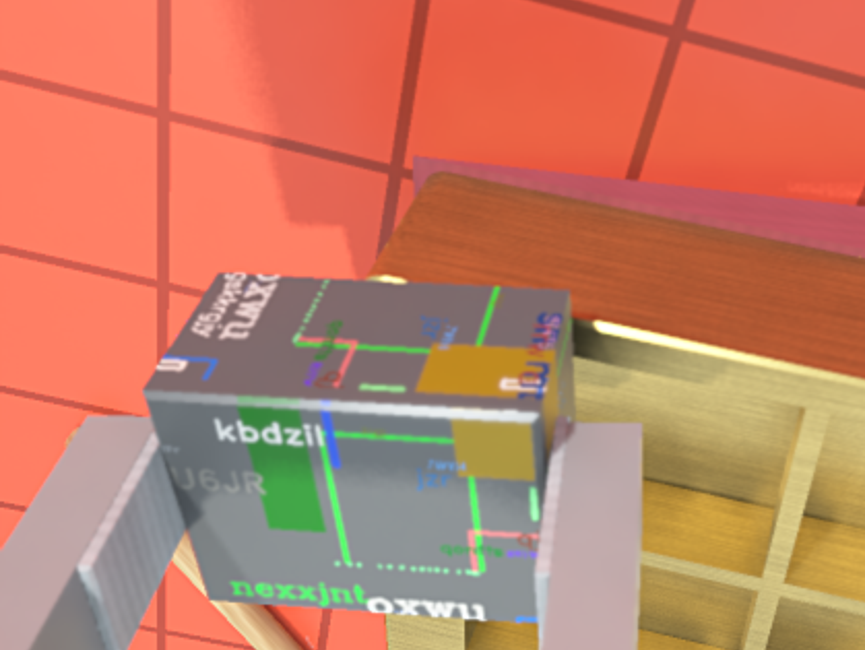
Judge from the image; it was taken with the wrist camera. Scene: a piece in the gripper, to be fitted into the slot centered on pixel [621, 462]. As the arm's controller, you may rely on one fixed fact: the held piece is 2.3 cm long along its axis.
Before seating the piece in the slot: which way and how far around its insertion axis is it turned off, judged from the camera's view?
counterclockwise 6°
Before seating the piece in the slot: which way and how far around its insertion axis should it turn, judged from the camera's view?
clockwise 6°
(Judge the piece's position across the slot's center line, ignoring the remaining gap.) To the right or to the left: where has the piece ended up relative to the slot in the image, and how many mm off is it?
To the left, 29.7 mm
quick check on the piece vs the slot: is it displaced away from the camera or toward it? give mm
toward the camera, 6.6 mm
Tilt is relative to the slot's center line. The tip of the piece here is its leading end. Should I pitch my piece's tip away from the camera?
No.
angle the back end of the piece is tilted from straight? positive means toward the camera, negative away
+6°
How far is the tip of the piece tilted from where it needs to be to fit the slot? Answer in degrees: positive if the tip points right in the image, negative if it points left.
-5°
